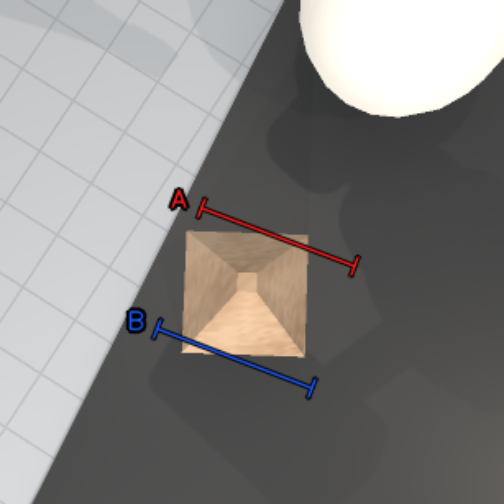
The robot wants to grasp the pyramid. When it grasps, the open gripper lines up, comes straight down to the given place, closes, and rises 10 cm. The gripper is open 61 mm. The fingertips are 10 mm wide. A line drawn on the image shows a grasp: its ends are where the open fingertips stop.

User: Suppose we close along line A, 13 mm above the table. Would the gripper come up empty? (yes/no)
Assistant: yes
